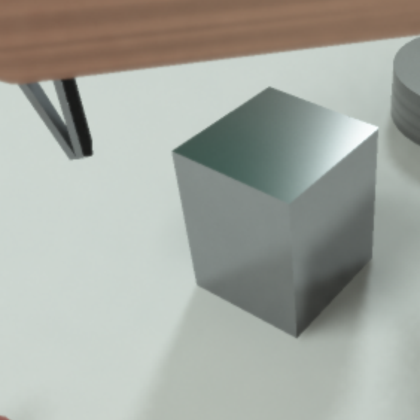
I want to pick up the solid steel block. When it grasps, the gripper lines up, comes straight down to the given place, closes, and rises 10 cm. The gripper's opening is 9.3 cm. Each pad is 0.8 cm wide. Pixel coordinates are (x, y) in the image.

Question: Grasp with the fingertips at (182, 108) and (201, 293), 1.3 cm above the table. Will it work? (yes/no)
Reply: no
